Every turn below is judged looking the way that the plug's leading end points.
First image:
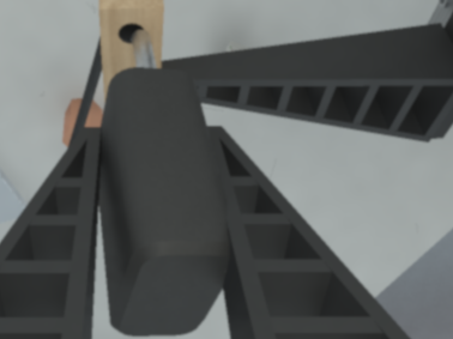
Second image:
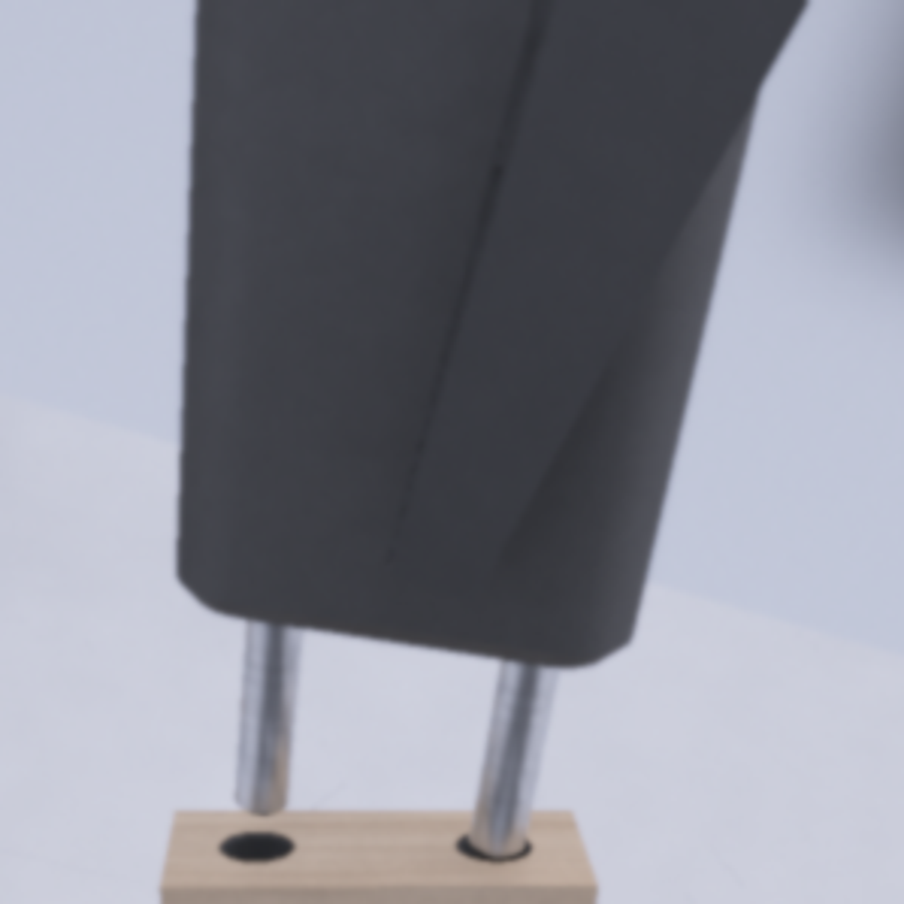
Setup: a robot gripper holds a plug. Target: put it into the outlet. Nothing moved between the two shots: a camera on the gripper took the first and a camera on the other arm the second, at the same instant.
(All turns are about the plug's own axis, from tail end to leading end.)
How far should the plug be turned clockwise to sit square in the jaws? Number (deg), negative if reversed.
-11
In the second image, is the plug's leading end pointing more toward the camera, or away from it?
away
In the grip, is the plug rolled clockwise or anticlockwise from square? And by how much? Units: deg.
clockwise, 11 degrees
